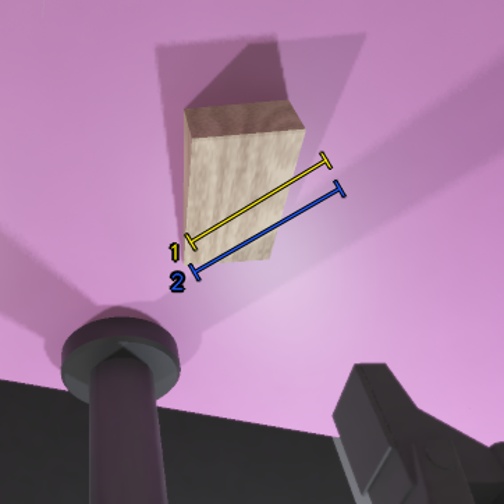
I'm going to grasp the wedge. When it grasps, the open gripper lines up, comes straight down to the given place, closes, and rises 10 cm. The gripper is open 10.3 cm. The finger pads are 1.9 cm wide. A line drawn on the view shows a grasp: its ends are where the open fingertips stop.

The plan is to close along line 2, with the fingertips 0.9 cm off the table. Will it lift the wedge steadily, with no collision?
No.
